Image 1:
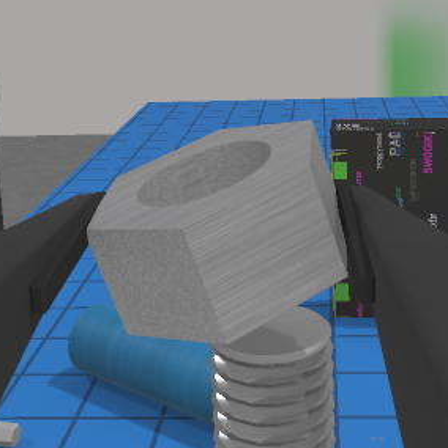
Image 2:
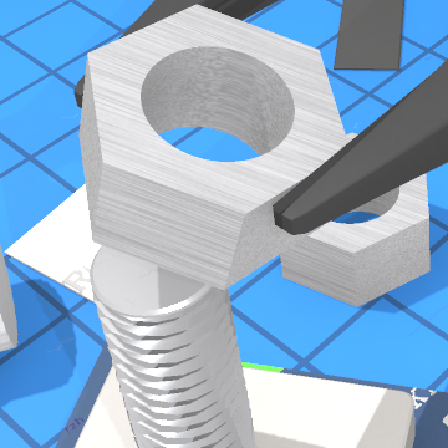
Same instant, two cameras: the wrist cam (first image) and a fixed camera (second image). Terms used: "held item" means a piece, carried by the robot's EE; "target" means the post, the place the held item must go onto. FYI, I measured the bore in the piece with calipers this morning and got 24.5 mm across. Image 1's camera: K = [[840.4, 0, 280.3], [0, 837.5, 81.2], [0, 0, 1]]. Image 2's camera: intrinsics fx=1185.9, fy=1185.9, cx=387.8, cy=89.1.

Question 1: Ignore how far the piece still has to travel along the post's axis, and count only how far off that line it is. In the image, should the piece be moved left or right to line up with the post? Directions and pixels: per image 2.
Left

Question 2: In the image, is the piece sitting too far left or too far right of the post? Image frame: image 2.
Right

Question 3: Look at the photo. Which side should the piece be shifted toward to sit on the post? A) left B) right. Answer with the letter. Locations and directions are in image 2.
A

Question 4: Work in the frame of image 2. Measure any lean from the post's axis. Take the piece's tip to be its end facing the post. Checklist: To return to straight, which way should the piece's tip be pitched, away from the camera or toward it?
The tip should be pitched 11° toward the camera.

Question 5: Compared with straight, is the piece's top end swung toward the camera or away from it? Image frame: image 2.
The top end is swung toward the camera.

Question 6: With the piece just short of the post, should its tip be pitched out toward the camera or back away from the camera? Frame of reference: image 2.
Out toward the camera

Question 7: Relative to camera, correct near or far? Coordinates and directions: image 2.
Near

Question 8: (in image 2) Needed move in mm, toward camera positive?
2 mm

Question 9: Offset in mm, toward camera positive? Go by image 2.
-2 mm

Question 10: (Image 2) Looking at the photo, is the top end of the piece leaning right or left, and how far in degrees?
Right, 14°

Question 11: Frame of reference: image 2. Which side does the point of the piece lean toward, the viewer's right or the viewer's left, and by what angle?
The viewer's left, 14°

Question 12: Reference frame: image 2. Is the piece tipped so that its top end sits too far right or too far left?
right
